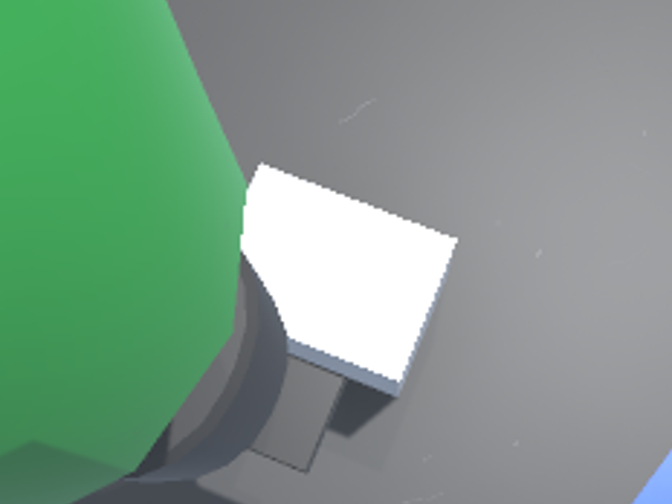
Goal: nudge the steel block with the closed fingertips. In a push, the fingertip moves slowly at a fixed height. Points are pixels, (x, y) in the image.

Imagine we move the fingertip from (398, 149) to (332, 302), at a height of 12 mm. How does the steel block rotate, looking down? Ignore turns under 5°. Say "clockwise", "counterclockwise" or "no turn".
no turn
